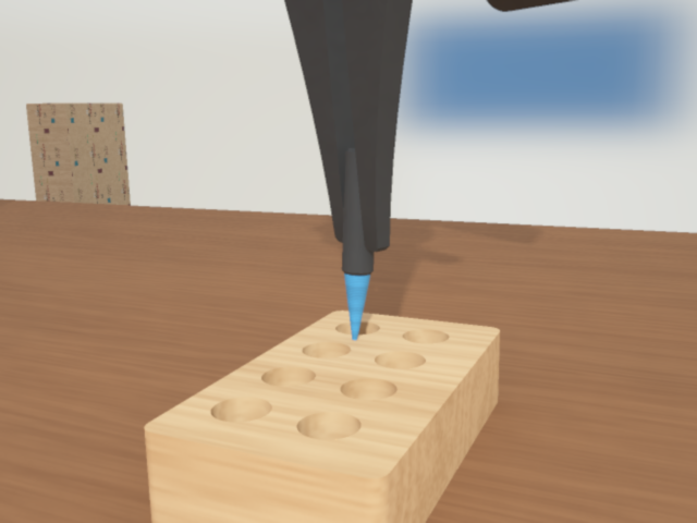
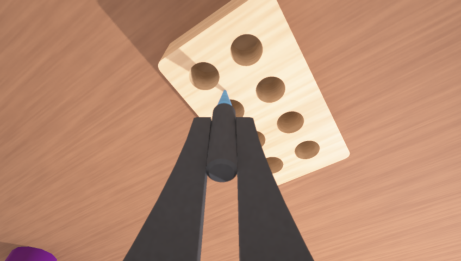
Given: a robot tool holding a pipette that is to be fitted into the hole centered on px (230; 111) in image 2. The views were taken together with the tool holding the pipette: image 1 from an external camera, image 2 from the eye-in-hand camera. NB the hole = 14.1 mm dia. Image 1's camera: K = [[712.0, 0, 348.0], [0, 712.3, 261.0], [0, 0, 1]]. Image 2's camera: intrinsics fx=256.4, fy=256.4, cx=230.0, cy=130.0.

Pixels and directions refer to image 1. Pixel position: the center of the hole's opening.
(326, 349)
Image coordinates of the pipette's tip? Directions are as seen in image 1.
(354, 339)
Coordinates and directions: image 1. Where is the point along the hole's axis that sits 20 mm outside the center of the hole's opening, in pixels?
(325, 282)
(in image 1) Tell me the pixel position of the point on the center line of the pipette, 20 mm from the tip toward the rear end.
(357, 273)
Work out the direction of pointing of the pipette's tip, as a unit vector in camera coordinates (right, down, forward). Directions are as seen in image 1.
[-0.04, 0.98, 0.18]
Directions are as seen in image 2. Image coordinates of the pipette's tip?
(225, 91)
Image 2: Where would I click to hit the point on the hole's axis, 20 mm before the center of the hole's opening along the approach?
(230, 136)
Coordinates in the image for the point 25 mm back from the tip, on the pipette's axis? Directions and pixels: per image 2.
(223, 118)
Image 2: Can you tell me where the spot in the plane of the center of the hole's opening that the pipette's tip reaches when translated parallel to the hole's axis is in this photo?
(225, 91)
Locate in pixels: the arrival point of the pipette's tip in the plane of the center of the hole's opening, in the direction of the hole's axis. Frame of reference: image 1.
(354, 340)
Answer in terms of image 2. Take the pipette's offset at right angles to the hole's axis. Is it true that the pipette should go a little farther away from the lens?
Yes
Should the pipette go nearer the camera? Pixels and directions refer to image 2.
No
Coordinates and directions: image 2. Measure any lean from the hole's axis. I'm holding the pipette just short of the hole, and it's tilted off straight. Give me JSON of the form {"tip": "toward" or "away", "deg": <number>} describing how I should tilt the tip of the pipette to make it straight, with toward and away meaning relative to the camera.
{"tip": "toward", "deg": 3}
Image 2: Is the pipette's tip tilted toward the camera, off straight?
No.
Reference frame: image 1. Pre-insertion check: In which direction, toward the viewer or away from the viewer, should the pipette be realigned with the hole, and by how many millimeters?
Toward the viewer, 8 mm
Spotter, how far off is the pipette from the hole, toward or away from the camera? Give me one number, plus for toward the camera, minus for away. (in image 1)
-8 mm
